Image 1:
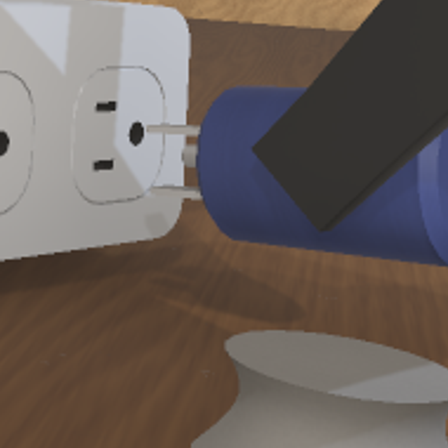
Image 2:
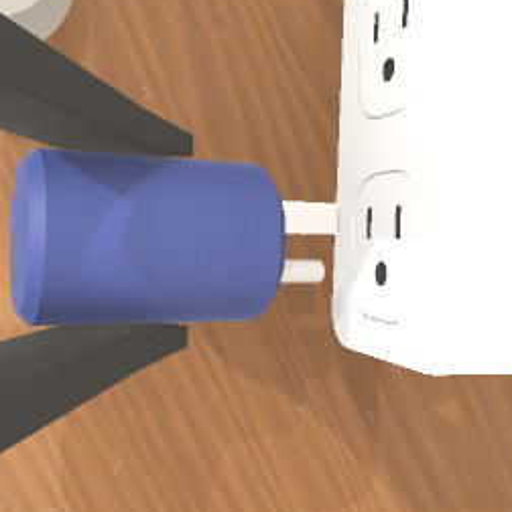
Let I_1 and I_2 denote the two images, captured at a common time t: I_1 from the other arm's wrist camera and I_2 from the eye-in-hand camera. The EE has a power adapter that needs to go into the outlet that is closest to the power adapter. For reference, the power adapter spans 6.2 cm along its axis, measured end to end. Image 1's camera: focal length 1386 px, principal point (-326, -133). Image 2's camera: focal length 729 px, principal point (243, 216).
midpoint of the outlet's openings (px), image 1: (119, 134)
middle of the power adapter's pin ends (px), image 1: (170, 157)
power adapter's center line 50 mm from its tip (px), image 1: (408, 175)
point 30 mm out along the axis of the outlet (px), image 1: (242, 159)
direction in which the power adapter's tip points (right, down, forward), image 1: [-0.59, 0.10, 0.80]
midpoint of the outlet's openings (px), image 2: (382, 246)
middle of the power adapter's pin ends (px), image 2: (321, 243)
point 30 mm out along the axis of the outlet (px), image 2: (249, 239)
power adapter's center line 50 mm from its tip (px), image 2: (85, 237)
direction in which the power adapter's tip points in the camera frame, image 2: [0.91, 0.04, 0.41]
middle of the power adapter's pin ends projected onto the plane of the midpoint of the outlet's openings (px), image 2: (376, 246)
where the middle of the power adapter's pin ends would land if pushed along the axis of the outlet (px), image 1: (119, 146)
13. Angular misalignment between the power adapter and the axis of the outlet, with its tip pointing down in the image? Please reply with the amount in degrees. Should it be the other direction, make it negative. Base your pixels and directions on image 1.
+6
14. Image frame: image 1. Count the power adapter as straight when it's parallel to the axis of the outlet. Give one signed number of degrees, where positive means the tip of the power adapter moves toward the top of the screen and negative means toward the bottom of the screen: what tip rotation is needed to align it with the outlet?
6
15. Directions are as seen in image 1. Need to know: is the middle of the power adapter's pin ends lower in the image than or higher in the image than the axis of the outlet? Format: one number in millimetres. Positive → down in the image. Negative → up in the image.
+2.6
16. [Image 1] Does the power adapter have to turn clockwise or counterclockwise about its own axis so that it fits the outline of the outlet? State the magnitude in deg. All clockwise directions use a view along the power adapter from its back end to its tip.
0°
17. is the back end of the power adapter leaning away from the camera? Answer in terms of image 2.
no
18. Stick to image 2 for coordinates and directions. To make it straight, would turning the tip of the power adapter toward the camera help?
Yes
